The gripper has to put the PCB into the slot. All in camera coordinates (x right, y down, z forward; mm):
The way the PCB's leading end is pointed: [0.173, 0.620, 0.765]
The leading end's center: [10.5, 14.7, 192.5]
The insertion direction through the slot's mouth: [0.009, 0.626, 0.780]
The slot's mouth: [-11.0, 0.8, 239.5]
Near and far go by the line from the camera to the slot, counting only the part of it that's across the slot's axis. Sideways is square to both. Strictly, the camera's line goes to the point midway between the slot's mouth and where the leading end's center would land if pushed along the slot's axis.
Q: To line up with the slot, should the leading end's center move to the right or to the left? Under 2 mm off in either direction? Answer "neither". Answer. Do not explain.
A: left

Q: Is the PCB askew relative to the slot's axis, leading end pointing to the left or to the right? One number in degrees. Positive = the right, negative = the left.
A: 9

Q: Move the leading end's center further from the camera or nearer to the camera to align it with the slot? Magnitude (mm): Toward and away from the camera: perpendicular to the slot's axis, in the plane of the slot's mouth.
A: further, 40.5 mm
